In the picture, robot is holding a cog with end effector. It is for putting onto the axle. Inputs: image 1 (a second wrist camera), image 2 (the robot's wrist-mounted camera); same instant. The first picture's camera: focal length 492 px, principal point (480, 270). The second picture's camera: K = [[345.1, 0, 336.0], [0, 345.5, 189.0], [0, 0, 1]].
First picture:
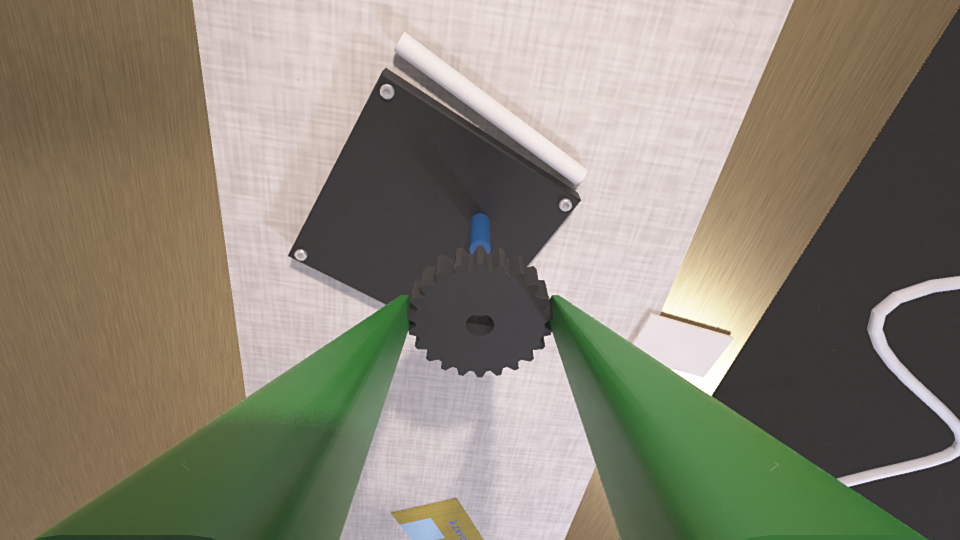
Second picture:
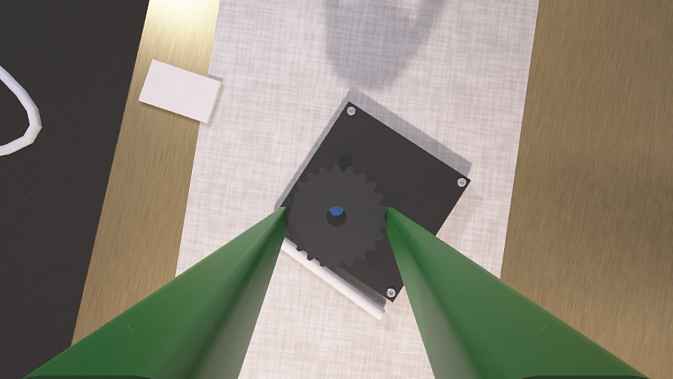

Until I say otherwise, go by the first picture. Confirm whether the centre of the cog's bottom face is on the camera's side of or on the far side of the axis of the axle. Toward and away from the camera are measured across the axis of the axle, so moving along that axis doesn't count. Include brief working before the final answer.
Leading end at (480, 305), axle at (480, 249)
Gap along the axis ≈ 44.2 mm
Pushed straight on, it lands at (480, 245)
Its miss has a component of 4.5 px towards the camera
Scale that way ≈ 2.03 px/mm
Offset = 4.5 / 2.03 = 2.2 mm
Answer: Camera's side
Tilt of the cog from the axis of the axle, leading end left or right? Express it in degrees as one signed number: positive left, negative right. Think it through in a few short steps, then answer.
Leading end at (480, 305)
10 mm back along its center line: (480, 323)
If it were straight, that would be at (480, 322)
The difference has a component of 0.0 px left
At about 2.98 px/mm, that's 0.0 / 2.98 = 0.0 mm
Its rear end leans asin(0.0 / 10) = 0° that way
Answer: 0
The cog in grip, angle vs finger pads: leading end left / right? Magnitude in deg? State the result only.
0 degrees
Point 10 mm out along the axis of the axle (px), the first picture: (480, 261)
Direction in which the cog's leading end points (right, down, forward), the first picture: [0.00, -0.54, 0.84]
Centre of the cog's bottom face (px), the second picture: (336, 215)
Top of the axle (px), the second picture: (336, 208)
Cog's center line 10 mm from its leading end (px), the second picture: (336, 216)
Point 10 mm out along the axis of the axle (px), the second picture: (336, 209)
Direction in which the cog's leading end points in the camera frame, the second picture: [0.00, 0.05, 1.00]
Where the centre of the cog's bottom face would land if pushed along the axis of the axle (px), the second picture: (336, 211)
